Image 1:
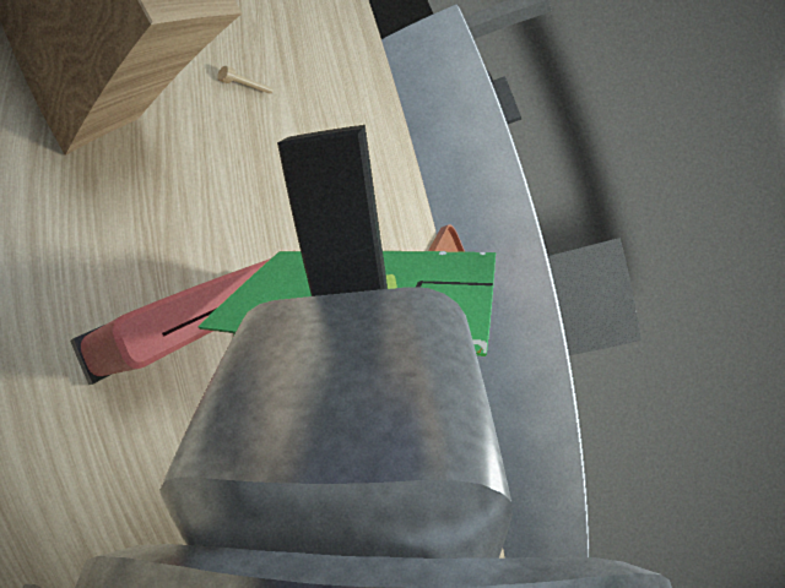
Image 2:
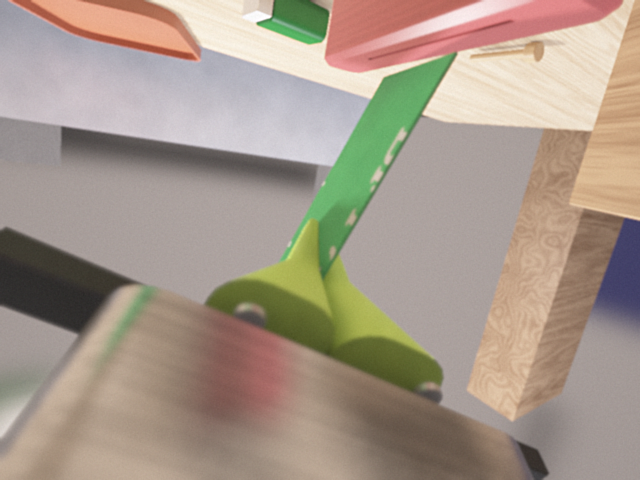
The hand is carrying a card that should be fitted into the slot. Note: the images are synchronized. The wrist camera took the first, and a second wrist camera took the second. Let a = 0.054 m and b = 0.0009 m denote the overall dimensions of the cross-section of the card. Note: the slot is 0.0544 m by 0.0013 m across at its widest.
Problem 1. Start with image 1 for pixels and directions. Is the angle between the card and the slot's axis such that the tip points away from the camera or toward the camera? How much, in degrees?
toward, 9°

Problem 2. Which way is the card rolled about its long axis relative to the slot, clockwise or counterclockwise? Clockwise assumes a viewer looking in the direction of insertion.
counterclockwise

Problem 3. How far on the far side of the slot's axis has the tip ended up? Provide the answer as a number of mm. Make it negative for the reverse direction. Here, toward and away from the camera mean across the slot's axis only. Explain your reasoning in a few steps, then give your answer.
Image 1: tip at [242, 284], slot at [223, 306]
Image 2: tip at [412, 67], slot at [422, 44]
Let g be the gap along the axis, d the offset away from image 1's camera, and s the offset downward in image 1
s ≈ -4.9 mm
In image 1 it looks 9.2 mm out along the axis: 0.6 g + 0.8 d + 0.02 s = 9.2
In image 2 it looks 5.8 mm out along the axis: 0.96 g + 0.21 d - 0.16 s = 5.8
Solving: g = 3.2 mm, d = 9.2 mm
Answer: +9.2

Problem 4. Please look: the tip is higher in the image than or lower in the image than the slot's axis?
higher

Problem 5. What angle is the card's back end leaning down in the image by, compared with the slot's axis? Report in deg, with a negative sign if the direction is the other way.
+18

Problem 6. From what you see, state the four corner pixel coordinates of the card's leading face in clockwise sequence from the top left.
[199, 324], [277, 252], [277, 254], [200, 326]

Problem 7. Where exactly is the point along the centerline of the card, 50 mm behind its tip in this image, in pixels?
[373, 289]

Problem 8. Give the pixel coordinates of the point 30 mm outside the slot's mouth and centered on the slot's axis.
[280, 286]

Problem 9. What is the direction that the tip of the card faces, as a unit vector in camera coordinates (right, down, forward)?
[-0.96, -0.04, 0.28]

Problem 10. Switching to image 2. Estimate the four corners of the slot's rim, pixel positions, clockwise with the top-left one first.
[368, 58], [506, 20], [510, 22], [372, 59]

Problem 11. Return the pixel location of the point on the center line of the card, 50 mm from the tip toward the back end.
[322, 222]

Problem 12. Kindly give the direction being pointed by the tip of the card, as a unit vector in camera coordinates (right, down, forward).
[0.49, -0.85, -0.20]

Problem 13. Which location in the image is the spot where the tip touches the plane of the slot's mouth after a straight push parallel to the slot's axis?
[415, 55]

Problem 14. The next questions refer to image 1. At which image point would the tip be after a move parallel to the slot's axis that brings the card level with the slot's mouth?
[237, 286]
